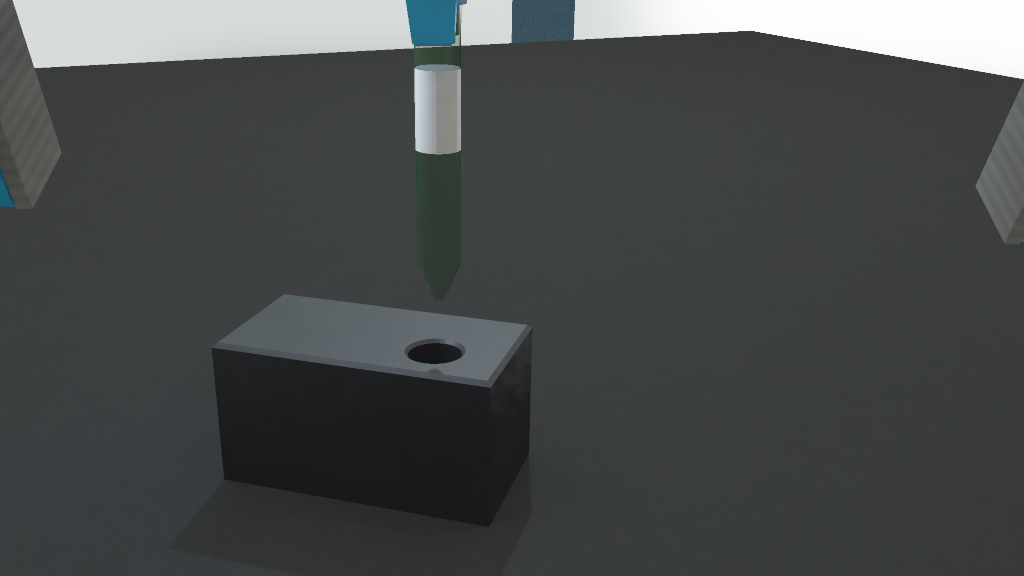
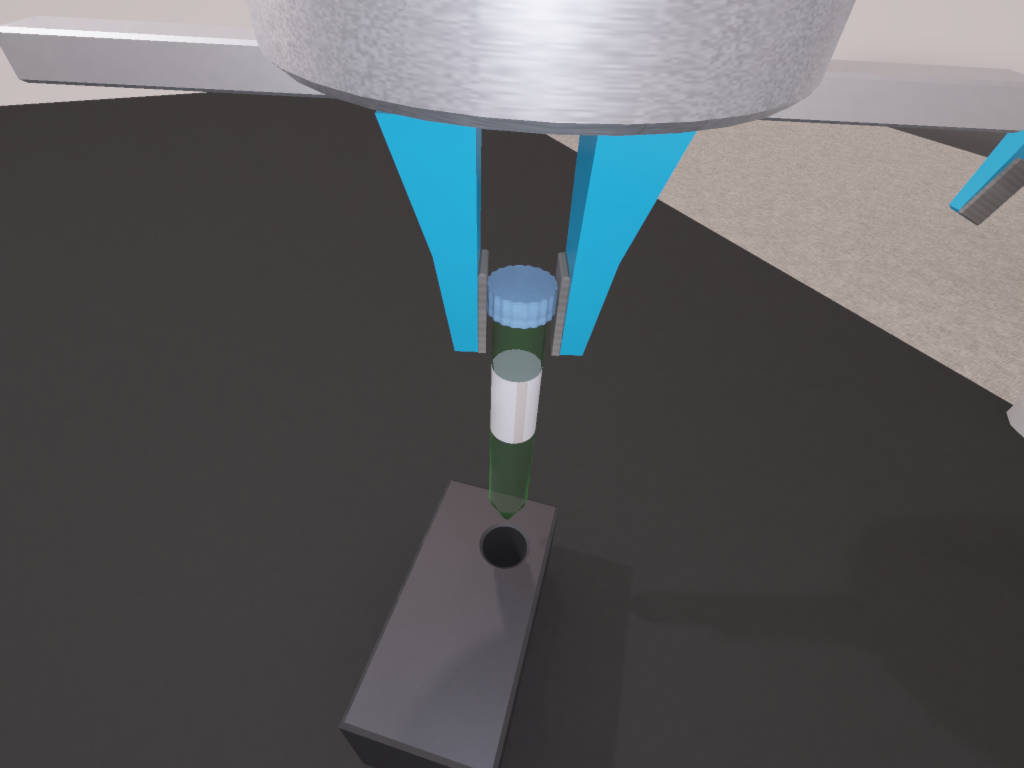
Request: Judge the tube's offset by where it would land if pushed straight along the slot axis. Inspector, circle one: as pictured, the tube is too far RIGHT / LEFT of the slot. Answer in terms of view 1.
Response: Right

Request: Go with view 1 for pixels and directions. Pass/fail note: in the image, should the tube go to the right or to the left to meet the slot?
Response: To the left

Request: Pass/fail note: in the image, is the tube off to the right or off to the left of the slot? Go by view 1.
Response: Off to the right
